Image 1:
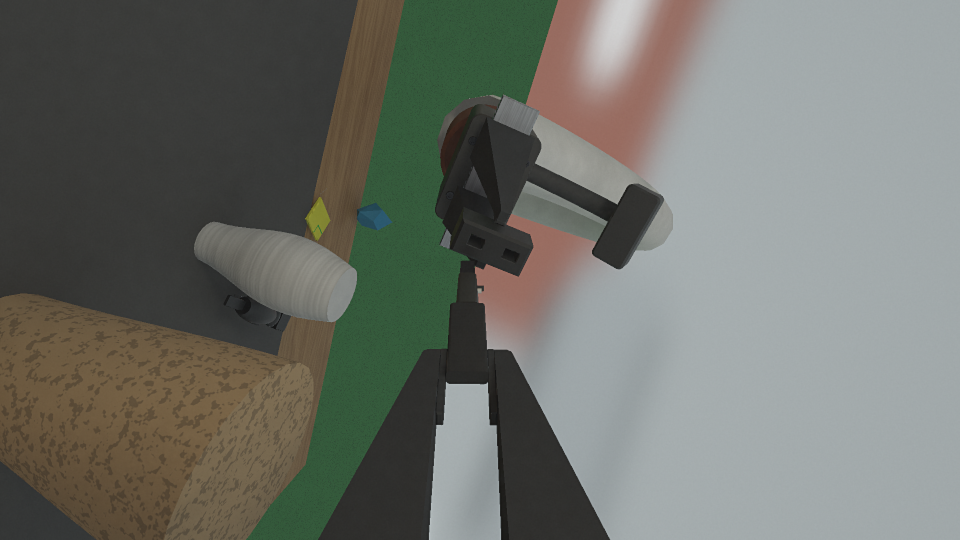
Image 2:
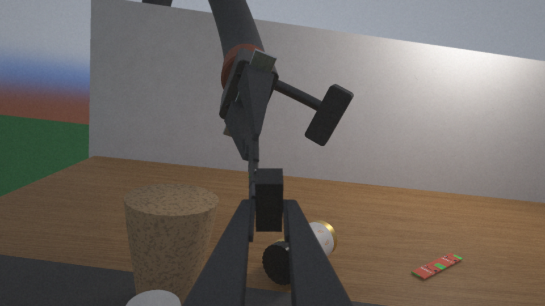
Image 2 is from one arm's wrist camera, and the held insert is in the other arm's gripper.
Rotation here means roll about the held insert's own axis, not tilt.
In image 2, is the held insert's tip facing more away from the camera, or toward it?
toward
